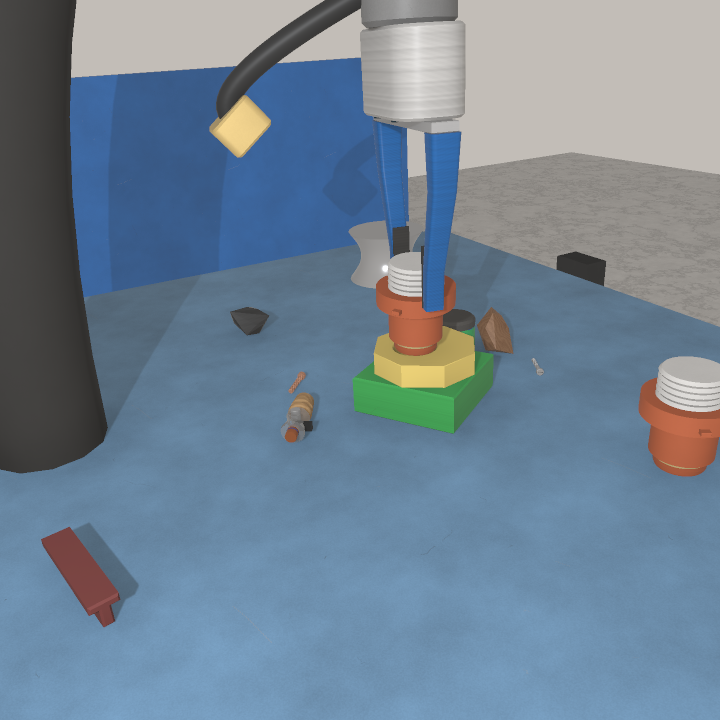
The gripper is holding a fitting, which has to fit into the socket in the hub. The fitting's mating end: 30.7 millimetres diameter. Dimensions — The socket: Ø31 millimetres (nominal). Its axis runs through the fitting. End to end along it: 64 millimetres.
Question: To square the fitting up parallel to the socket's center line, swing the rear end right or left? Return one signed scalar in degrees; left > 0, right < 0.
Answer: 1
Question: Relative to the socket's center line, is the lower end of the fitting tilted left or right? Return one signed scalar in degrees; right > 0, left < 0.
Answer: -1
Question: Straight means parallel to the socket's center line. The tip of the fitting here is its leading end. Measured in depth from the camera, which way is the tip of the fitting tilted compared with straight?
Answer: Away from the camera
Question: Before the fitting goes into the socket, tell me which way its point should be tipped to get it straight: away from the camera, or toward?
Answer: Toward
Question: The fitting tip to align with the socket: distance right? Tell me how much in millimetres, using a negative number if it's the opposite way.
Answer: -0.6
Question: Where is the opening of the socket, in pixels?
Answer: (414, 346)
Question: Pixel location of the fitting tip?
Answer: (415, 346)
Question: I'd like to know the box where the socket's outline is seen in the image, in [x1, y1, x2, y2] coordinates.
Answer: [393, 338, 436, 355]
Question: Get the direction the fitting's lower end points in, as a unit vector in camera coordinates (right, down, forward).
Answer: [0.03, 0.87, 0.48]
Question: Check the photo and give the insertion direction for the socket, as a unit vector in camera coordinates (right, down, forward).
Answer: [0.05, 0.91, 0.42]
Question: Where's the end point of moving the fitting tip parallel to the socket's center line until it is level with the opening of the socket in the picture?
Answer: (415, 348)
